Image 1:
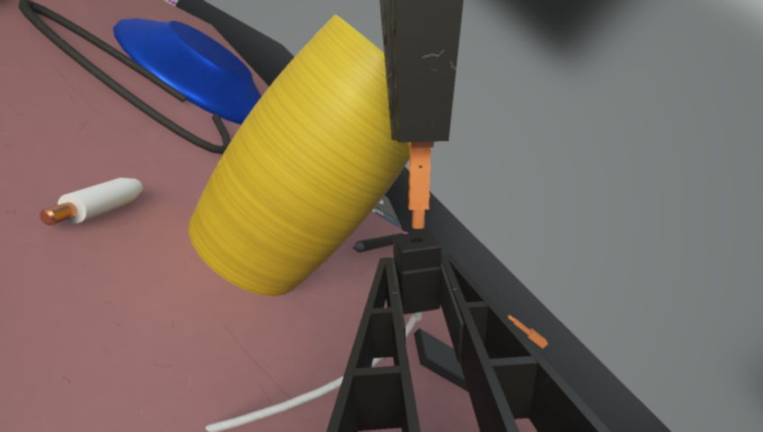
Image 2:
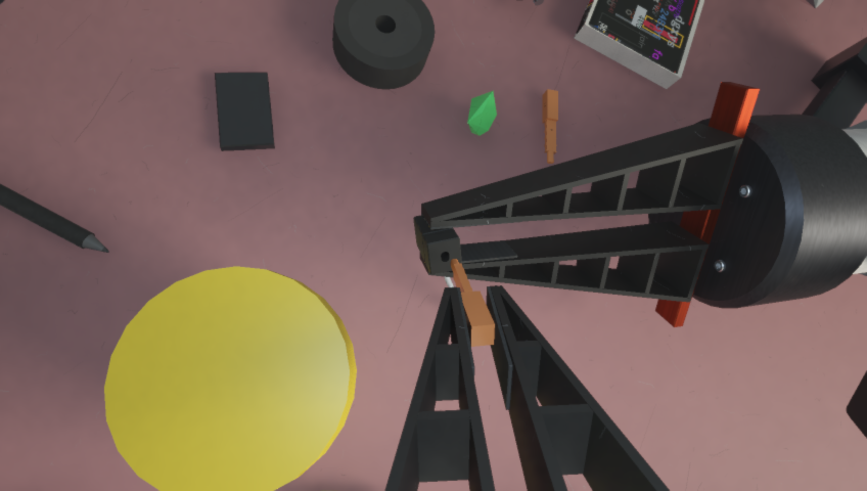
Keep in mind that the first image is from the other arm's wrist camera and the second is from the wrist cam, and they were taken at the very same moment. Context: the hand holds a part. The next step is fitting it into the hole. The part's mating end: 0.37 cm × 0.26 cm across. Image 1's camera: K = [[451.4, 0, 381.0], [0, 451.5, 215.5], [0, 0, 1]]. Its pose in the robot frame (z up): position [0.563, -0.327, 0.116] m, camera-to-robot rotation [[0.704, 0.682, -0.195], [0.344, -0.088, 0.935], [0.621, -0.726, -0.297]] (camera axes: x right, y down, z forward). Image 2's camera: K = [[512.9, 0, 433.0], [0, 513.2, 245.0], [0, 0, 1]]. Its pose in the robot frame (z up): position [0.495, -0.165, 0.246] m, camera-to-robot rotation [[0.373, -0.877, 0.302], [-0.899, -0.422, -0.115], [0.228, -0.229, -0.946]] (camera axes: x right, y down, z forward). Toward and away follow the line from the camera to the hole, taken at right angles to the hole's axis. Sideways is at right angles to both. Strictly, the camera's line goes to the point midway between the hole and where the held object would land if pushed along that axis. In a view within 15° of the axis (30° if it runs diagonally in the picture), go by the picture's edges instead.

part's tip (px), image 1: (418, 227)
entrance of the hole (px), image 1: (416, 240)
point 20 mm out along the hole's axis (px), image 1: (416, 180)
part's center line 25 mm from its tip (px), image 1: (420, 146)
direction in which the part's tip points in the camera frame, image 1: [0.00, 0.95, 0.31]
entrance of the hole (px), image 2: (445, 256)
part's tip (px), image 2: (454, 263)
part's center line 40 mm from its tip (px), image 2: (480, 329)
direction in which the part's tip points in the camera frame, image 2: [-0.14, -0.42, 0.89]
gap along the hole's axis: 5.4 mm
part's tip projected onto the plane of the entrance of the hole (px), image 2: (450, 255)
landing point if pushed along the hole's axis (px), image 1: (418, 242)
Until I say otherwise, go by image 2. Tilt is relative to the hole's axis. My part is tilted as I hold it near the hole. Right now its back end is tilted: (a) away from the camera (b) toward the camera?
b
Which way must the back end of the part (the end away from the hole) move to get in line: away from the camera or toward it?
Away from the camera
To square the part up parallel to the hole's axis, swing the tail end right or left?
right
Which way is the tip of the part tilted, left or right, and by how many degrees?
Right, 4 degrees
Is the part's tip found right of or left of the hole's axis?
right
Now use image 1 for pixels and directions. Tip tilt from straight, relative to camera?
6° toward the camera.
